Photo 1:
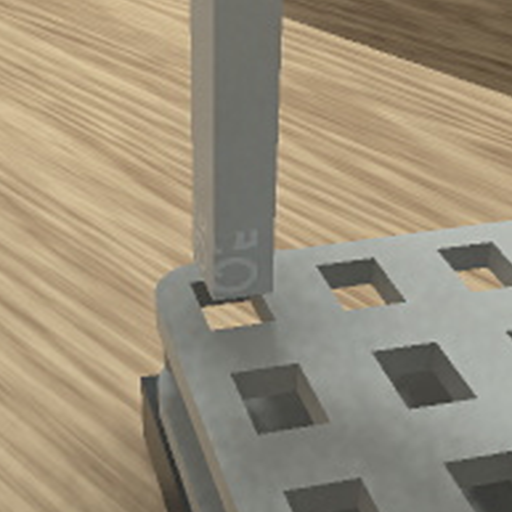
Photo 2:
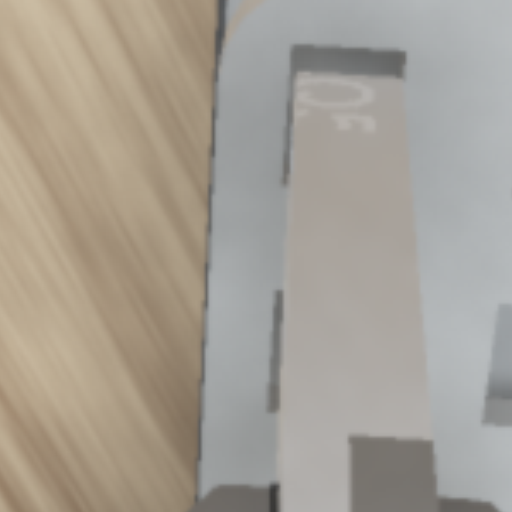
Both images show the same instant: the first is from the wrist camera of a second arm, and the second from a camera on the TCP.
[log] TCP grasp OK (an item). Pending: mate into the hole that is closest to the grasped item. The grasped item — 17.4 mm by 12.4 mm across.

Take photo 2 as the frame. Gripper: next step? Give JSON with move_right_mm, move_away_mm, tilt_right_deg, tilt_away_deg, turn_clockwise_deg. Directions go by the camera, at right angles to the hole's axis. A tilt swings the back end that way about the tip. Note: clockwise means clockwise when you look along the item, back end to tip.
{"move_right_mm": 0.0, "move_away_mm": 0.0, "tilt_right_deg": 0, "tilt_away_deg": 0, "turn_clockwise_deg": 0}
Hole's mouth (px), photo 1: [231, 301]
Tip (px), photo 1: [231, 275]
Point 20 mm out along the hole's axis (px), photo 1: [232, 218]
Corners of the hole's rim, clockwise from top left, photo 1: [189, 282], [250, 274], [275, 320], [210, 330]
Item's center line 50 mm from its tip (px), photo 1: [234, 43]
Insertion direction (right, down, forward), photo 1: [0.00, 0.83, 0.55]
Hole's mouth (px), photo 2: [343, 119]
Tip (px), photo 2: [343, 142]
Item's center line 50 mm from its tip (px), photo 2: [347, 363]
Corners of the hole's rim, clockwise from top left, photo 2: [291, 43], [406, 50], [392, 191], [281, 185]
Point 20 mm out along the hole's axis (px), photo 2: [344, 192]
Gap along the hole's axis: 6.5 mm
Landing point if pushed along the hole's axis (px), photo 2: [343, 119]
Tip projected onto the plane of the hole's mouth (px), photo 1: [231, 301]

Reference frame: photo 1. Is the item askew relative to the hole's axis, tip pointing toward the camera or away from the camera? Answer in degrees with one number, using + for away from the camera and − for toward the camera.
0

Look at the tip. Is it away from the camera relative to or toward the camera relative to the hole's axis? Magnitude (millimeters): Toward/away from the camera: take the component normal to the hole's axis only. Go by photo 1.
0.0 mm
